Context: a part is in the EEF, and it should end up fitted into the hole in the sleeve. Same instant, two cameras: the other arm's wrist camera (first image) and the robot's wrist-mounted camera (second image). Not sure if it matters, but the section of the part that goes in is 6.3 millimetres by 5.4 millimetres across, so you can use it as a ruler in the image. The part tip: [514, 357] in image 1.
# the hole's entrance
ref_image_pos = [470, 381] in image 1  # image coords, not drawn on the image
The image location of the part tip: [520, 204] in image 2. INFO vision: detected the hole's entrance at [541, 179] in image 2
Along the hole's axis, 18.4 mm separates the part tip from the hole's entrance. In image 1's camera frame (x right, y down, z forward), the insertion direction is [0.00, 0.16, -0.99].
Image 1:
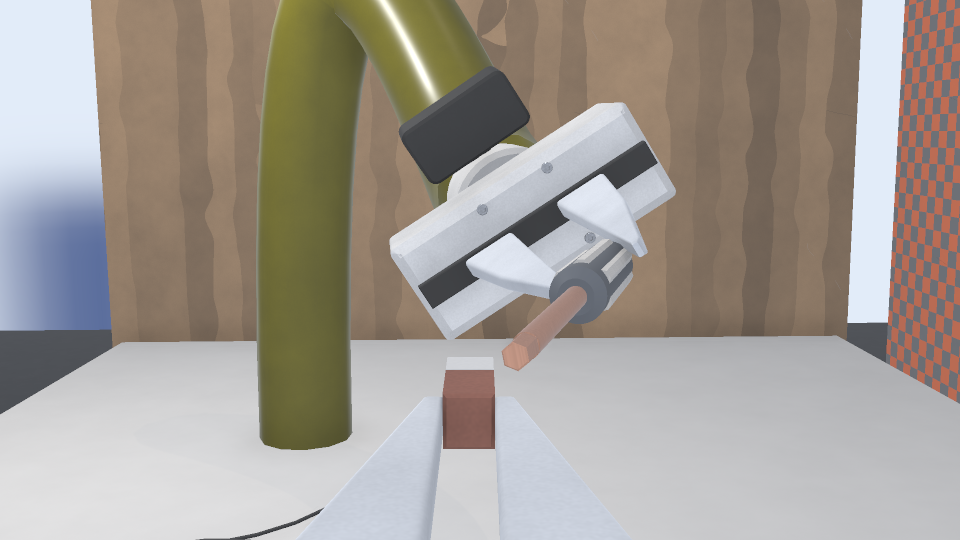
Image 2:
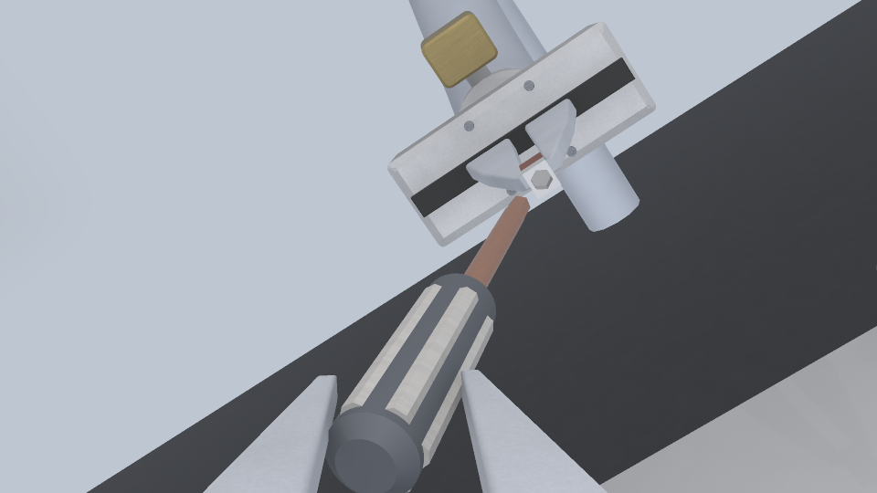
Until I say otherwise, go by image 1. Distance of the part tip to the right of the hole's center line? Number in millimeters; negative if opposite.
+9.0
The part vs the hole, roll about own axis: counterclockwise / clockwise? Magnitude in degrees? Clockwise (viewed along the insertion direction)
Clockwise, 12°
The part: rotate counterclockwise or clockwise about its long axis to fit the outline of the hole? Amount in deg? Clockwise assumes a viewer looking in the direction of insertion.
Counterclockwise, 12°
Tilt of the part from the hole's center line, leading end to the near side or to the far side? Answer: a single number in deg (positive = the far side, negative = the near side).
-1
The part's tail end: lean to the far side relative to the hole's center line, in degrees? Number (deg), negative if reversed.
+1
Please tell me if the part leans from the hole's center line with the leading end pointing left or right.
Left
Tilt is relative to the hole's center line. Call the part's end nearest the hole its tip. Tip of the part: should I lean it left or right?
Right.
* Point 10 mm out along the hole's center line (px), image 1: [470, 367]
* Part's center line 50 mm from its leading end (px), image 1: [561, 310]
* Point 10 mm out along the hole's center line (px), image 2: [544, 184]
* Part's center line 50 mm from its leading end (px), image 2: [482, 268]
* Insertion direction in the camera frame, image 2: [0.04, -0.21, 0.98]
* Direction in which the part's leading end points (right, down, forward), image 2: [0.27, -0.35, 0.90]
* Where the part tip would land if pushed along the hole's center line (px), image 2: [517, 195]
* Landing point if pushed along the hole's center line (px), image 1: [518, 381]
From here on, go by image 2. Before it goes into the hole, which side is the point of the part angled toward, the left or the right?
It's angled toward the right.
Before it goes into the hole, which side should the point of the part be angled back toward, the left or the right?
It should be angled back toward the left.
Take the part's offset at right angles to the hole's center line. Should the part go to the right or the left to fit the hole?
It should go to the right.
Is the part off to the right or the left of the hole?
It's off to the left.
